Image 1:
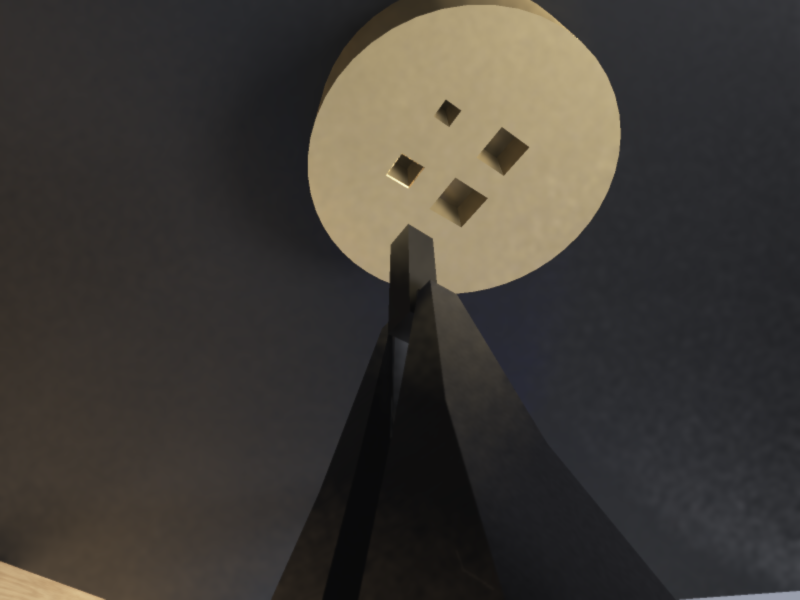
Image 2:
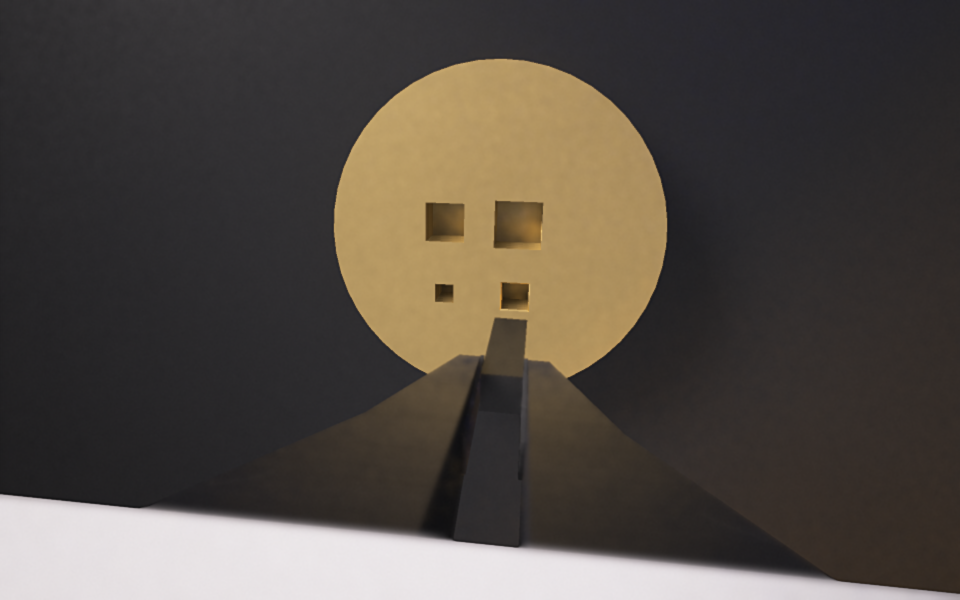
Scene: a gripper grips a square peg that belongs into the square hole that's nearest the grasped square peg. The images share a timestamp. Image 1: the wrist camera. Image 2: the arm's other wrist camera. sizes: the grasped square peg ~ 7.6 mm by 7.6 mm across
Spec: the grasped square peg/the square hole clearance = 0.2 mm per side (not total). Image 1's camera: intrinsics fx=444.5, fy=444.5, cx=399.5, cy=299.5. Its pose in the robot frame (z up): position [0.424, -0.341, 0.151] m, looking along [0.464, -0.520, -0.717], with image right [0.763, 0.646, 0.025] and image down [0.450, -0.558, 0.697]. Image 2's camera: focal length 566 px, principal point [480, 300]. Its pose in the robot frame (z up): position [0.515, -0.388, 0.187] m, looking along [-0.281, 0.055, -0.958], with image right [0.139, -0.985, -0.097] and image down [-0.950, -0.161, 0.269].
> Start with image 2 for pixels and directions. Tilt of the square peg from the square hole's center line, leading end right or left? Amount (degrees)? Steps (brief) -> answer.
Leading end at [509, 333]
30 mm back along its center line: [500, 393]
If it were straight, that would be at [502, 387]
The difference has a component of 0.7 px left
At about 5.5 px/mm, that's 0.7 / 5.5 = 0.1 mm
Its rear end leans asin(0.1 / 30) = 0° that way
Final answer: 0°
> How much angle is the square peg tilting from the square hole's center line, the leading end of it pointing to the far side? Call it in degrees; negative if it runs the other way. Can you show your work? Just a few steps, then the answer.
Leading end at [509, 333]
30 mm back along its center line: [500, 393]
If it were straight, that would be at [502, 387]
The difference has a component of 5.7 px to the far side
At about 5.04 px/mm, that's 5.7 / 5.04 = 1.1 mm
Its rear end leans asin(1.1 / 30) = 2° that way, so its leading end points to the near side
Final answer: -2
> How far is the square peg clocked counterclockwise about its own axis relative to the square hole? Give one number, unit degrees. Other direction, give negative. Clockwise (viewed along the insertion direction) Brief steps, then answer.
Across its leading end, its midline runs from [493, 332] to [526, 335]
Matched to the square hole, that would run from [493, 332] to [526, 334]
So it's rolled about 1° clockwise
Final answer: -1
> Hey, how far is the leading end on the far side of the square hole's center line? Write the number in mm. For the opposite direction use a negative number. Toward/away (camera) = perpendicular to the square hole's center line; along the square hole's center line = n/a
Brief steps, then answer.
Image 2: leading end at [509, 333], square hole at [514, 296]
Image 1: leading end at [411, 241], square hole at [405, 171]
Let g be the gap along the axis, d the offset away from image 2's camera, and s the offset to the right in image 2
s ≈ 0.1 mm
In image 2 it looks 8.7 mm out along the axis: 0.27 g + 0.96 d = 8.7
In image 1 it looks 16.9 mm out along the axis: 0.47 g - 0.6 d + 0.64 s = 16.9
Solving: g = 34.9 mm, d = -0.7 mm
Final answer: -0.7
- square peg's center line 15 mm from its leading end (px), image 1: [412, 280]
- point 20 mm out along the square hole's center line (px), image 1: [407, 207]
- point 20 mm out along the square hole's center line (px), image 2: [511, 317]
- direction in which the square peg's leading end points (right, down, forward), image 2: [0.11, -0.30, 0.95]
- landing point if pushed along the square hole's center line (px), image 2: [515, 294]
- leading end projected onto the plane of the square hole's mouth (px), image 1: [406, 172]
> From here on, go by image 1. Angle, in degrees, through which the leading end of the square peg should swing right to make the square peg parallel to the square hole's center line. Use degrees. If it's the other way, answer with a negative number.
-1
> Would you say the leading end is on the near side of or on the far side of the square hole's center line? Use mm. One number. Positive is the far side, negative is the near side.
0.5
